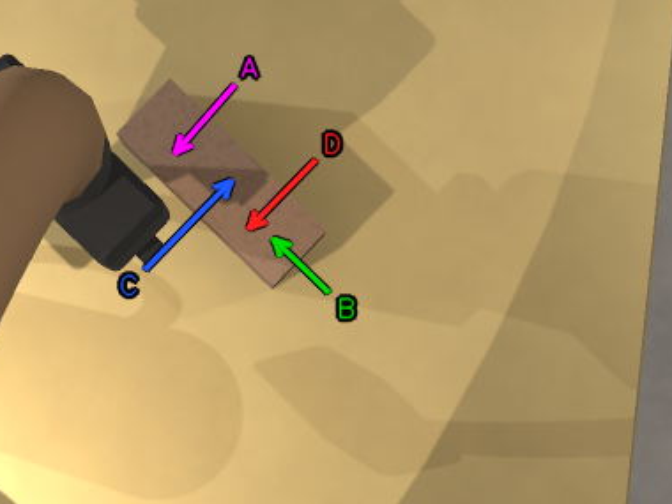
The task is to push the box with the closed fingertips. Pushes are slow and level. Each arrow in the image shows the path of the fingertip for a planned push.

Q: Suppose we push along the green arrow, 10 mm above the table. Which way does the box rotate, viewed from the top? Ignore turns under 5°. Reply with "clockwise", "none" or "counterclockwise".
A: none
